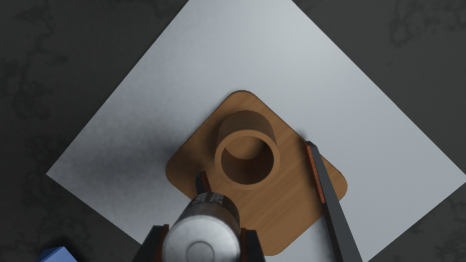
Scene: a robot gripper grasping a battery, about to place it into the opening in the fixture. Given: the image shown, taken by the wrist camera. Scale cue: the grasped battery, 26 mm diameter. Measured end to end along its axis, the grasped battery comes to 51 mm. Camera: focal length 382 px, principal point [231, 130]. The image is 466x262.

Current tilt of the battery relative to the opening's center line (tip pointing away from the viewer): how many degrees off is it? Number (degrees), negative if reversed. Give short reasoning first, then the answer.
If it were straight, the battery would be seen about 32° from end-on
It's seen about 13° from end-on
Its tail end leans 32 - 13 = 19° toward the viewer, so its tip points away from the viewer
=> 19

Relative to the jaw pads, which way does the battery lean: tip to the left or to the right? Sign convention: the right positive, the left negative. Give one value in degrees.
2

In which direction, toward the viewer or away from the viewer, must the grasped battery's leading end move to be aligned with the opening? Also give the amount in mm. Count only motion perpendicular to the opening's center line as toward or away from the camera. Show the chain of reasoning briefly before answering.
Tip at [211, 220], opening at [247, 160]
Gap along the axis ≈ 25.5 mm
Pushed straight in, it lands at [214, 193]
Its miss has a component of 34.3 px away from the viewer
Scale that way ≈ 1.77 px/mm
Offset = 34.3 / 1.77 = 19.4 mm
=> toward, 19.4 mm

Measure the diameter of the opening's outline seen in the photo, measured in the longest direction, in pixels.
53 px

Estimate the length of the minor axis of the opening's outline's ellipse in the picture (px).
49 px

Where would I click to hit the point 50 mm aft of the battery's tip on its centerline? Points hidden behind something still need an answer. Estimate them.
[200, 254]

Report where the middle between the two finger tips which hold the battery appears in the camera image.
[204, 240]

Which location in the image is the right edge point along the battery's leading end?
[239, 221]

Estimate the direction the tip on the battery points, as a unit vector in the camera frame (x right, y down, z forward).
[0.02, 0.01, 1.00]

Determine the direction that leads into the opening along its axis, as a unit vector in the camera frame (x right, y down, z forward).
[0.01, -0.32, 0.95]
